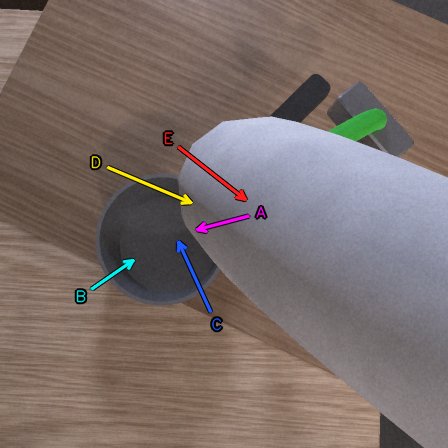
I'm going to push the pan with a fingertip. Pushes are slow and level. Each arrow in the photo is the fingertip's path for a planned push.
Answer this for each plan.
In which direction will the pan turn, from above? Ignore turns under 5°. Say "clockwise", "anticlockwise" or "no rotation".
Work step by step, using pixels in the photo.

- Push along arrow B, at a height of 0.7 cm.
Center of mass: (174, 234)
Path: (92, 288) to (133, 260)
Looking along the push, its line passes 0.4 cm left of the center of mass.
That leaves almost no lever to turn it.
Answer: no rotation
